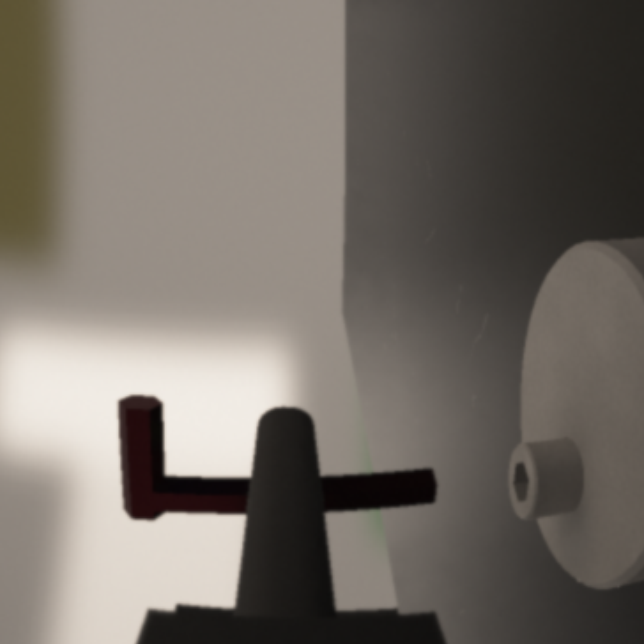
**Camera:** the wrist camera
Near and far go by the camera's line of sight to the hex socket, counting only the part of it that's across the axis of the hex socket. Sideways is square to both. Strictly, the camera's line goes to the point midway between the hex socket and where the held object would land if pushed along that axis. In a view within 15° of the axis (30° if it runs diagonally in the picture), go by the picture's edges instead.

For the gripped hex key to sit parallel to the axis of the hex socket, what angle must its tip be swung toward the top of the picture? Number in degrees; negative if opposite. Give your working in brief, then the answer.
Tip at (431, 485)
30 mm back along its center line: (244, 495)
If it were straight, that would be at (245, 488)
The difference has a component of 7.9 px toward the bottom of the picture
At about 6.0 px/mm, that's 7.9 / 6.0 = 1.3 mm
Its rear end leans asin(1.3 / 30) = 2° that way, so its tip points toward the top of the picture
Final answer: -2
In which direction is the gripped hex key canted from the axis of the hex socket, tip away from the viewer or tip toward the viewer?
away
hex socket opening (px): (520, 481)
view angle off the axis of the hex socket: 70°
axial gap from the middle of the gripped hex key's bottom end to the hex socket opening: 14.6 mm
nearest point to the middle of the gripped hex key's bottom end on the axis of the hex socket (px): (434, 490)
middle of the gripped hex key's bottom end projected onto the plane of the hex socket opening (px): (516, 477)
